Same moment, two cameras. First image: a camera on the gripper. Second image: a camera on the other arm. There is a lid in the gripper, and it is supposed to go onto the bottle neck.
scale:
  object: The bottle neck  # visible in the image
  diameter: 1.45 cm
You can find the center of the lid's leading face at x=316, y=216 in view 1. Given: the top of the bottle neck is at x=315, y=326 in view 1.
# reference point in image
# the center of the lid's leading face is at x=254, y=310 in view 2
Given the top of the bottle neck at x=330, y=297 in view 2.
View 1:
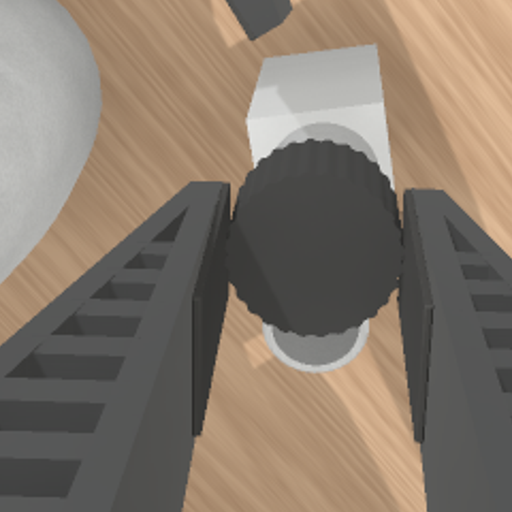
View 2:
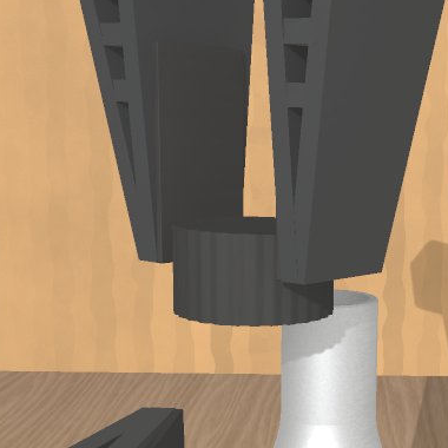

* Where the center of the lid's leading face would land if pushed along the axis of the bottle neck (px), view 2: x=254, y=311
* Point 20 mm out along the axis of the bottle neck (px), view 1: x=310, y=412
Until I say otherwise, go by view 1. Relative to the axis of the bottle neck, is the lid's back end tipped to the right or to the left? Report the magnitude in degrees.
0°
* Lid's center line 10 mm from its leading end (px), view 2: x=254, y=239
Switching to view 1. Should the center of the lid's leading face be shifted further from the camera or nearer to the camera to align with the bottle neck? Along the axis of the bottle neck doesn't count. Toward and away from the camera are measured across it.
Further
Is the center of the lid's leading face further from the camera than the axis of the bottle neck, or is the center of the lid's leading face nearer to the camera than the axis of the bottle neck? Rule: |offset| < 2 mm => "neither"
Nearer
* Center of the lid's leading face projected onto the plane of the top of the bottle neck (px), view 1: x=316, y=216
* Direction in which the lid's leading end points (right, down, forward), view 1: [0.00, -0.28, 0.96]
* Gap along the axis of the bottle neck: 0.1 mm
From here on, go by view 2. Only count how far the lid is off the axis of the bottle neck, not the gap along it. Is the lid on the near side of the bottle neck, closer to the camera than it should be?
Yes
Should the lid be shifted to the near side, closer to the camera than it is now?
No
